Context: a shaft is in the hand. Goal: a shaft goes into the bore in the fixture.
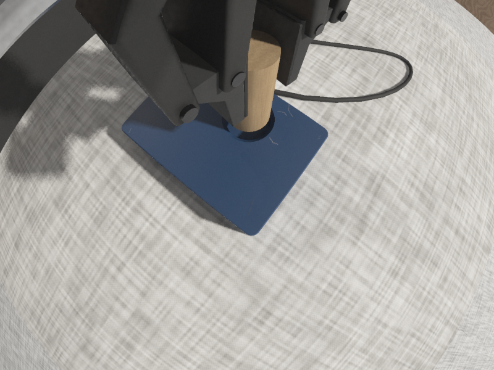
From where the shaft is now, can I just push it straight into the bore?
Yes. It's lined up and straight, so guide it straight in.
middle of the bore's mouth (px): x=248, y=118
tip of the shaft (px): x=248, y=112
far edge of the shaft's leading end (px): x=248, y=95
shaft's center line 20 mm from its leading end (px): x=248, y=88
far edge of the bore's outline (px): x=248, y=99
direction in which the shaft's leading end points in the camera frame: [0.00, 0.22, 0.97]
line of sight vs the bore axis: 29.3 deg
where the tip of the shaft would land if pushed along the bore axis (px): x=248, y=118
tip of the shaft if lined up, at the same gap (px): x=248, y=112
